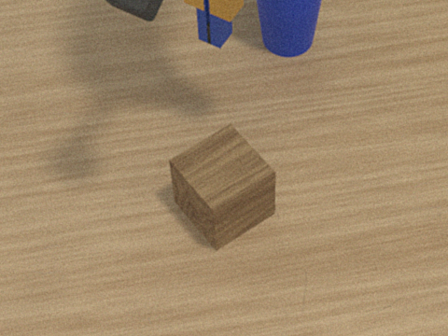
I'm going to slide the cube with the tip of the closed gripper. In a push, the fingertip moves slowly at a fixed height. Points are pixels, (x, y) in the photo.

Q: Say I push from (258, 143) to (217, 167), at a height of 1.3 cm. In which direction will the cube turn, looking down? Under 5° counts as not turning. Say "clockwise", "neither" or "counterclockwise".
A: counterclockwise
